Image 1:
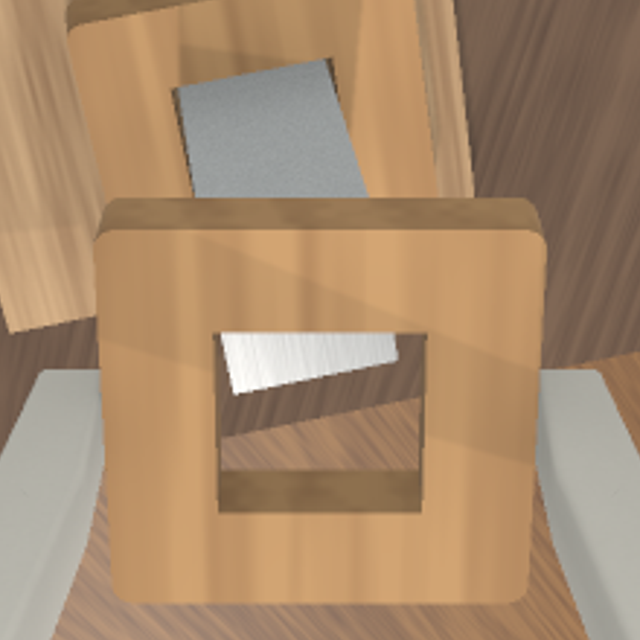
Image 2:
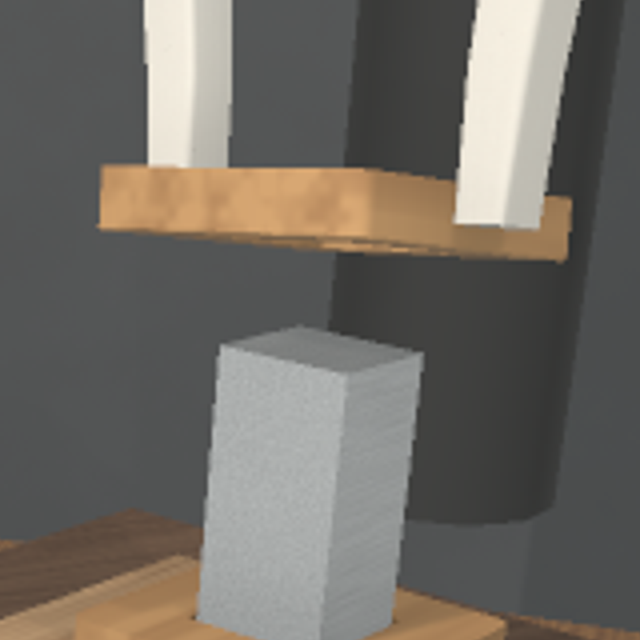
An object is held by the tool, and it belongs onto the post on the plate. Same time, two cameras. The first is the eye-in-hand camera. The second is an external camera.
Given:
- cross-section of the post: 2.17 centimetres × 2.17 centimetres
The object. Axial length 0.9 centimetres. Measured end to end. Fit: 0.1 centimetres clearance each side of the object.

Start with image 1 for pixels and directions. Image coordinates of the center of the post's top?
[304, 311]

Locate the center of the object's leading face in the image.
[319, 385]

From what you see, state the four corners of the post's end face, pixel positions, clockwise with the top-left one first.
[204, 259], [377, 224], [397, 360], [233, 394]

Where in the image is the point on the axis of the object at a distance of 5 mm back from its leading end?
[319, 407]

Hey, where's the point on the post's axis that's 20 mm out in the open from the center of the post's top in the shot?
[328, 413]

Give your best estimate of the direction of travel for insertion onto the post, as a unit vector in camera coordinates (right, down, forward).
[-0.15, -0.50, 0.86]

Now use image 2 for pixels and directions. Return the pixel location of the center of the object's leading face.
[333, 245]

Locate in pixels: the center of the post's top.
[322, 349]

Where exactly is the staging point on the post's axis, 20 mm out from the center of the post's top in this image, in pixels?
[336, 212]

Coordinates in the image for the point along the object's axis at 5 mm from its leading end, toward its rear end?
[336, 210]

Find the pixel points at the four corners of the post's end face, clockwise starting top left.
[219, 345], [299, 326], [423, 353], [347, 375]

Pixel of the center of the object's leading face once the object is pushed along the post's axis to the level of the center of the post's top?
[323, 348]

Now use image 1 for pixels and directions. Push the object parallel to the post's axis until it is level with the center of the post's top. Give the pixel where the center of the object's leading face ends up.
[302, 309]

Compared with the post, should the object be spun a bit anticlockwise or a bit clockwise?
anticlockwise

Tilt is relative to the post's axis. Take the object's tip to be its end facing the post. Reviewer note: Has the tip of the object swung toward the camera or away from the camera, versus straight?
The tip has swung 9° away from the camera.

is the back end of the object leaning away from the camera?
no

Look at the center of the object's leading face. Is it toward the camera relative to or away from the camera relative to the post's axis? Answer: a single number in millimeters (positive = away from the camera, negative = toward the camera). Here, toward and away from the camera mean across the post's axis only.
-0.4

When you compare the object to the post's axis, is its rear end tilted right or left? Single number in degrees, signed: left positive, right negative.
7

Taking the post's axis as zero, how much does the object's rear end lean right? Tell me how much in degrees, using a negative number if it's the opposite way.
-7

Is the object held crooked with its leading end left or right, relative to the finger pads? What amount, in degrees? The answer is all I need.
0°

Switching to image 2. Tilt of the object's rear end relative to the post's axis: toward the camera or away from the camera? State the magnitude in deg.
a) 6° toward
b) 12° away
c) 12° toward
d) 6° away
b

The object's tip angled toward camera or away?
toward
